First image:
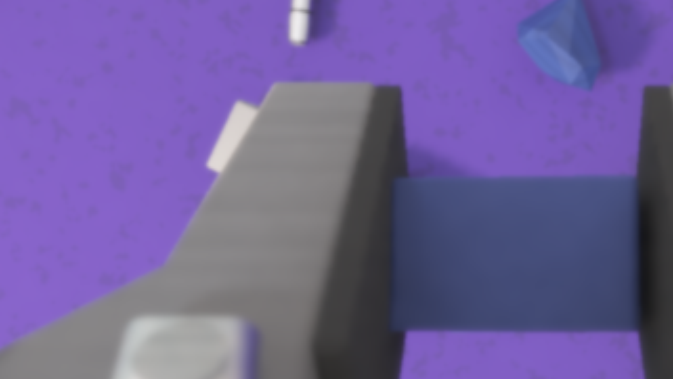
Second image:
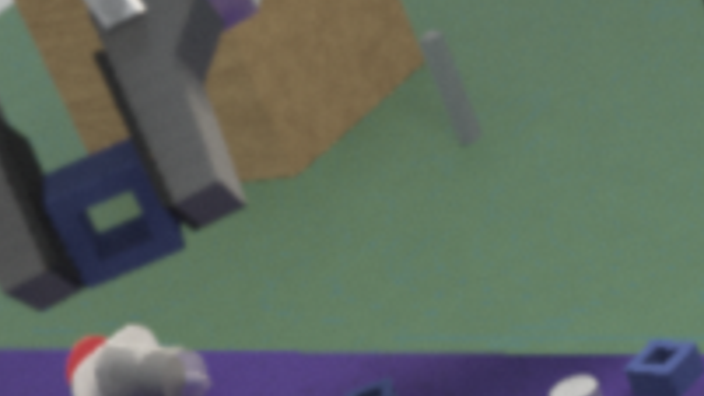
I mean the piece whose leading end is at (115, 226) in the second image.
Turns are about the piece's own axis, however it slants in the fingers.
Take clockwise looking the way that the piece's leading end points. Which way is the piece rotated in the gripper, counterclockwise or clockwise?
Counterclockwise

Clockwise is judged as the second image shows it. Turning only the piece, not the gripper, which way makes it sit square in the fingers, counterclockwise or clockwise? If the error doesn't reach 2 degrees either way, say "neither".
Counterclockwise

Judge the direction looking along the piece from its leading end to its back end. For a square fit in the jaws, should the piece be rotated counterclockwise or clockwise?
Counterclockwise

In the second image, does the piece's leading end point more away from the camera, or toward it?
Toward
